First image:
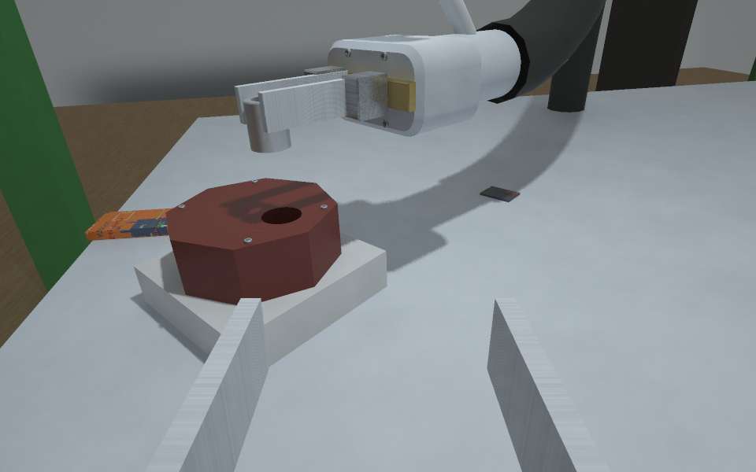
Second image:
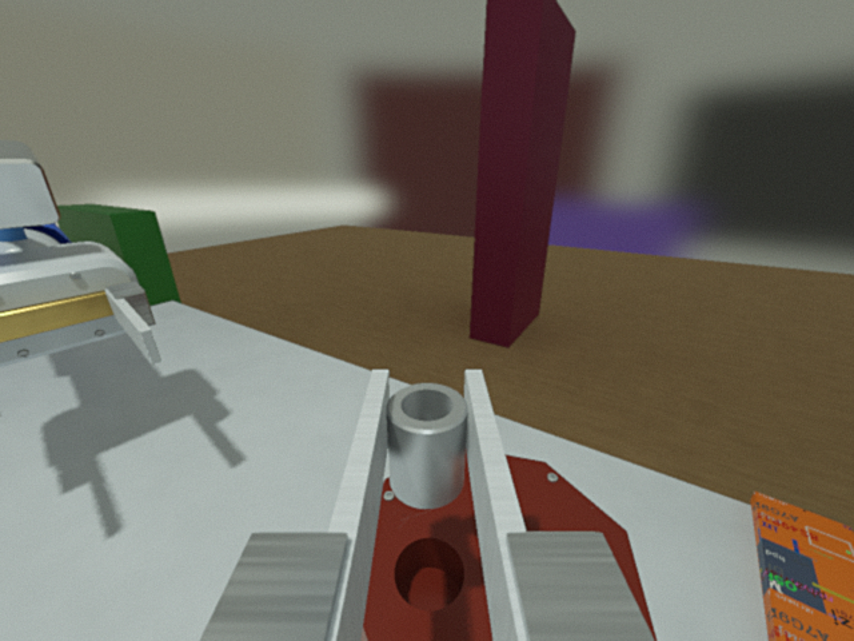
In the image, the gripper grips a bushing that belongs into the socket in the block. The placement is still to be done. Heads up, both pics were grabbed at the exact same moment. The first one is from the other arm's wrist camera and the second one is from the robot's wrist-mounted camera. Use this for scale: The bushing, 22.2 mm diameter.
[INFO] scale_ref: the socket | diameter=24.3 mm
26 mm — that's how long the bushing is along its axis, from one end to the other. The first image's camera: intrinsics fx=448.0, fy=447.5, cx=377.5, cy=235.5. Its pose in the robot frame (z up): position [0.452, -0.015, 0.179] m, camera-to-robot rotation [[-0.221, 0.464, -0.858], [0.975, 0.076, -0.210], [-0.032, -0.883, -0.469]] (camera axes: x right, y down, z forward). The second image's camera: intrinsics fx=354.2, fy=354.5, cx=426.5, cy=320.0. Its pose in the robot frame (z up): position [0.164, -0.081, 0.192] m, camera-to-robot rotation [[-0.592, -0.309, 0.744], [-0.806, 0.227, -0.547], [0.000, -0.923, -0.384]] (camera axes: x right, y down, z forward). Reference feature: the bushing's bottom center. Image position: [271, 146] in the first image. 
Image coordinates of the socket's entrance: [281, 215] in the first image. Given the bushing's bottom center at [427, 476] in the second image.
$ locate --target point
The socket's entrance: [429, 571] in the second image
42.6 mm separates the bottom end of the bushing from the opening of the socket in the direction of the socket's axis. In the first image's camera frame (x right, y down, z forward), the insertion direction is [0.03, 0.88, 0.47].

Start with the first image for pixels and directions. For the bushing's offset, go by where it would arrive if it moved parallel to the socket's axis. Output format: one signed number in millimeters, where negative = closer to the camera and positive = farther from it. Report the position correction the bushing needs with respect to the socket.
0.9
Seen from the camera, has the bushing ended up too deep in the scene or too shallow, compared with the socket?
Too shallow
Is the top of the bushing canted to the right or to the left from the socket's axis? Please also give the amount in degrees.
0°
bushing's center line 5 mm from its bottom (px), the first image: [270, 138]
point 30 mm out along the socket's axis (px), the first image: [274, 167]
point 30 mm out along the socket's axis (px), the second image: [429, 508]
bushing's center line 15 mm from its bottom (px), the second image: [427, 436]
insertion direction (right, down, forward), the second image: [0.00, 0.92, 0.38]
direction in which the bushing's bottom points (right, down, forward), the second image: [0.00, 0.92, 0.38]
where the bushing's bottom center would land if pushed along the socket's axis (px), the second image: [427, 569]
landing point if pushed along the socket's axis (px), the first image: [281, 216]
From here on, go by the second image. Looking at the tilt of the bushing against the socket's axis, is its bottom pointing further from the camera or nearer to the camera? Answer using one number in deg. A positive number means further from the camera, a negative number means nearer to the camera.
0
